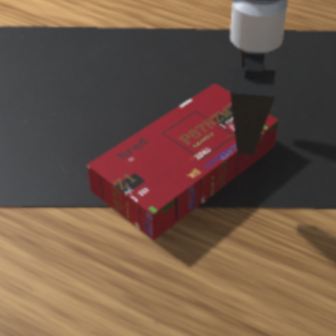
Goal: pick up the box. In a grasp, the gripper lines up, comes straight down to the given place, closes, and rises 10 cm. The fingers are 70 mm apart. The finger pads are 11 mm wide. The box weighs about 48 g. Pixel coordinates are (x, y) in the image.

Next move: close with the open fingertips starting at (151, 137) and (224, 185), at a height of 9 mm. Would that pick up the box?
Yes
